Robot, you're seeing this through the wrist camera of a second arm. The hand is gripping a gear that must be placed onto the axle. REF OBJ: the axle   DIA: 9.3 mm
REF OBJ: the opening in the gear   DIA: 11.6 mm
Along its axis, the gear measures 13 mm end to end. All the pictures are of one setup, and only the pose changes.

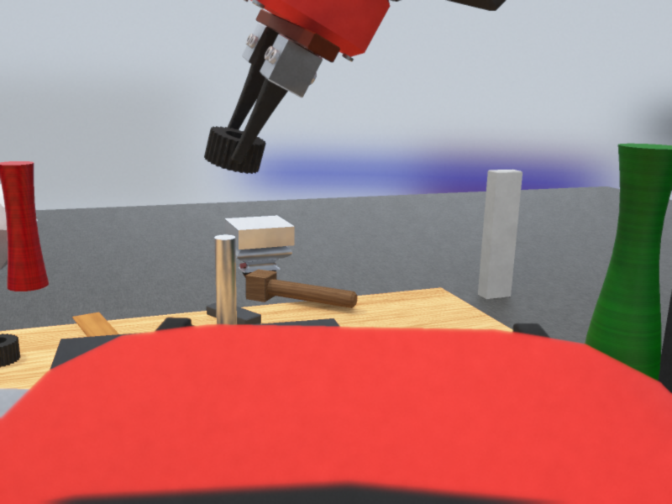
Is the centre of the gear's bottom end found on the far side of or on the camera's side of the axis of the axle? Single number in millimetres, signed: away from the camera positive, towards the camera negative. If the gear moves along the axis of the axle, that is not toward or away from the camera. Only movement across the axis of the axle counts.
0.8
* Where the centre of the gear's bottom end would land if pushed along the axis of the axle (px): (233,236)
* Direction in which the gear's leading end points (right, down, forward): [-0.29, 0.90, 0.33]
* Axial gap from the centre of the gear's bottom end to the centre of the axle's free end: 32.9 mm

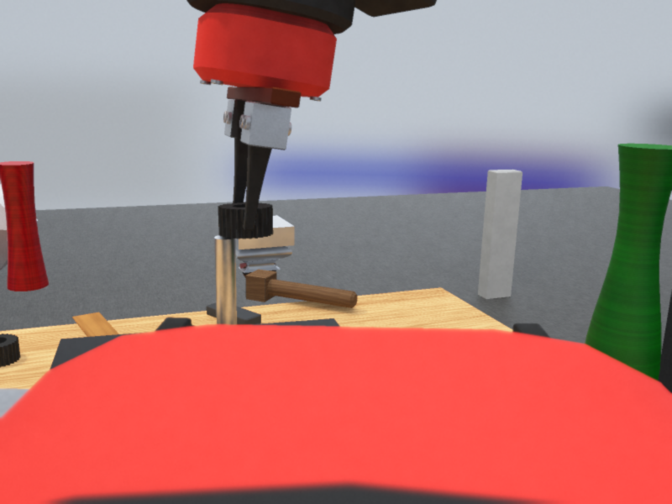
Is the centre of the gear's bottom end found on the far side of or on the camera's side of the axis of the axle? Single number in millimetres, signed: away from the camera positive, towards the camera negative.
1.3
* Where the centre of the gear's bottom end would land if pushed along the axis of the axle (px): (246,236)
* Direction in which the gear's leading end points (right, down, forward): [0.00, 0.98, 0.20]
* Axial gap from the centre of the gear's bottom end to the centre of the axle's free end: 1.0 mm

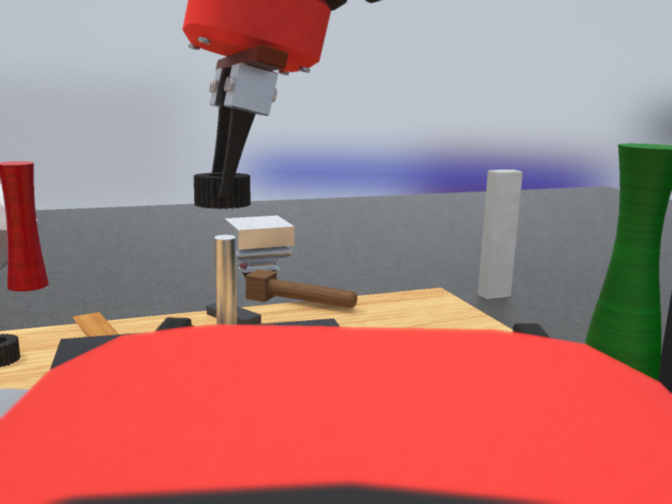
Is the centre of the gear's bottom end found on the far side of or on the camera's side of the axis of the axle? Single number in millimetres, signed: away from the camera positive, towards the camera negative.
-2.1
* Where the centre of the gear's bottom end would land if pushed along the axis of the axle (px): (223,238)
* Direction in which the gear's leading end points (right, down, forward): [-0.02, 0.97, 0.23]
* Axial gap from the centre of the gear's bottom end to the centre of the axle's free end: 15.3 mm

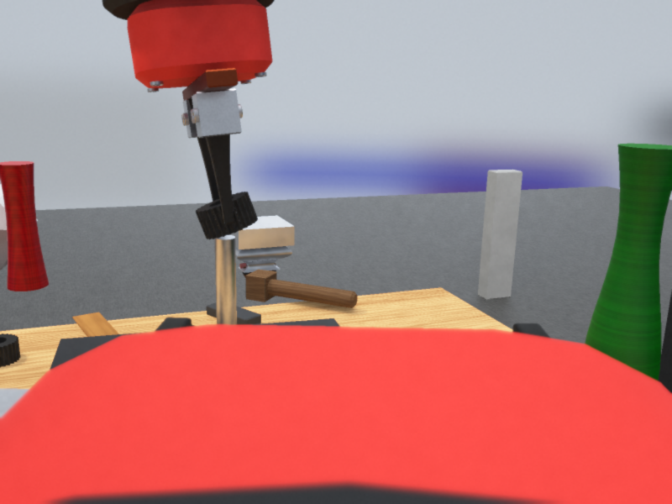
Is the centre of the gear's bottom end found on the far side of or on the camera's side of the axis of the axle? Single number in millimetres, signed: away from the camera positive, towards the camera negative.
-2.6
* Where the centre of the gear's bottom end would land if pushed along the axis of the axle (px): (232,238)
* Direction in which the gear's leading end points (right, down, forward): [0.32, 0.91, 0.26]
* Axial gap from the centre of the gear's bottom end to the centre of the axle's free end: 4.5 mm

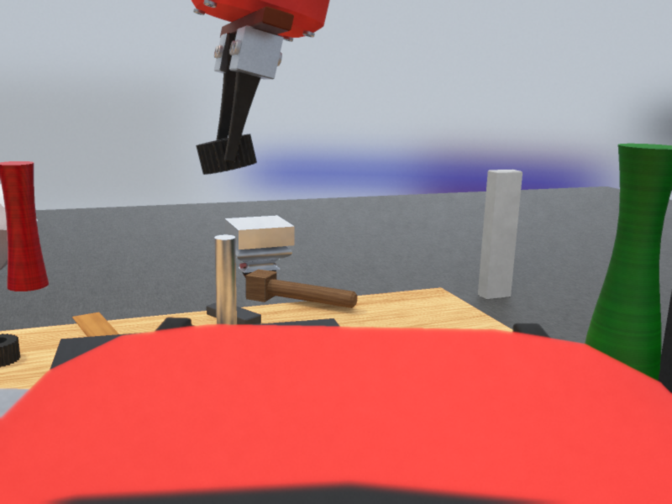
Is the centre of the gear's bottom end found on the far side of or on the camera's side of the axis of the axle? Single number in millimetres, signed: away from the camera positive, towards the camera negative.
4.7
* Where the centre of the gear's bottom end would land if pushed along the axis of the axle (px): (231,234)
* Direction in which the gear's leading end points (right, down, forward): [0.20, 0.95, 0.23]
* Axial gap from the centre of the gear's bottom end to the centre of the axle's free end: 30.4 mm
